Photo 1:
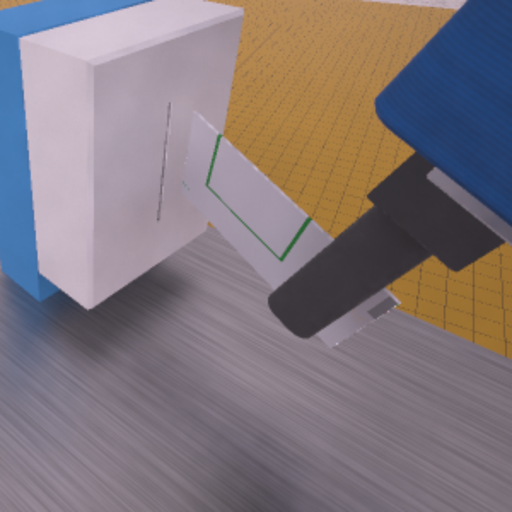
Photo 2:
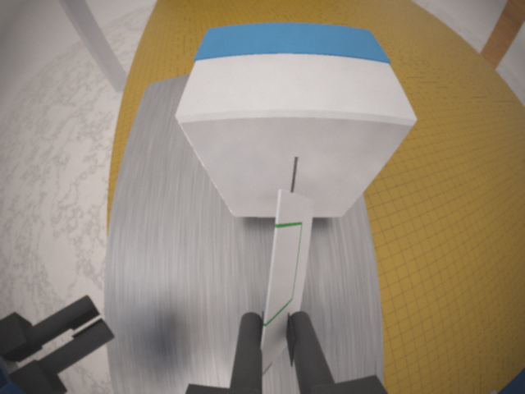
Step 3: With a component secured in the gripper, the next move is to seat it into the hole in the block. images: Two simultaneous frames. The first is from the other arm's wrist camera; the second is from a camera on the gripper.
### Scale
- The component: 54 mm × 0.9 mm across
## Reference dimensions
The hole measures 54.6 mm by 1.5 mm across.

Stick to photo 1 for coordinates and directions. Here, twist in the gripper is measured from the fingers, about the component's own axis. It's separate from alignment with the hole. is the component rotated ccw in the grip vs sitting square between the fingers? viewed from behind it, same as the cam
yes

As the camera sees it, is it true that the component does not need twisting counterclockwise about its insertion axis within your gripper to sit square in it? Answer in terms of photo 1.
Yes

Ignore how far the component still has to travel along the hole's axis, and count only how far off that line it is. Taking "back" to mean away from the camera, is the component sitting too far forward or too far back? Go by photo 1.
too far forward

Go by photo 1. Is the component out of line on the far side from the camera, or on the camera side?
On the camera side, 1.4 mm.

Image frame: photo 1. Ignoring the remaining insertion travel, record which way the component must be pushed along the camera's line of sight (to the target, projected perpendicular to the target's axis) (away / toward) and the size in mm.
Away, 1.4 mm

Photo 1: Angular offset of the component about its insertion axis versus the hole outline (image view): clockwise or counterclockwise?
counterclockwise

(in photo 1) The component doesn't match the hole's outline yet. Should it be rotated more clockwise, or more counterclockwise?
It should be rotated more clockwise.

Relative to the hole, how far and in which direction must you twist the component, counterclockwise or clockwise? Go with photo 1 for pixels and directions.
Twist it 20.6° clockwise.

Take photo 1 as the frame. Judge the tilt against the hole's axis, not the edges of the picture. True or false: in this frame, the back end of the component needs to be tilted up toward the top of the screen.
True

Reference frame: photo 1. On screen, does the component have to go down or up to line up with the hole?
Down

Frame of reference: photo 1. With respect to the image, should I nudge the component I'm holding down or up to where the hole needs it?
down

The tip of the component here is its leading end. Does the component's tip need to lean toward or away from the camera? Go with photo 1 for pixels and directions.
It needs to lean away from the camera.

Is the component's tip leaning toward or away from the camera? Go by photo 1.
It's leaning toward the camera.

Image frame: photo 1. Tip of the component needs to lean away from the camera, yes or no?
Yes
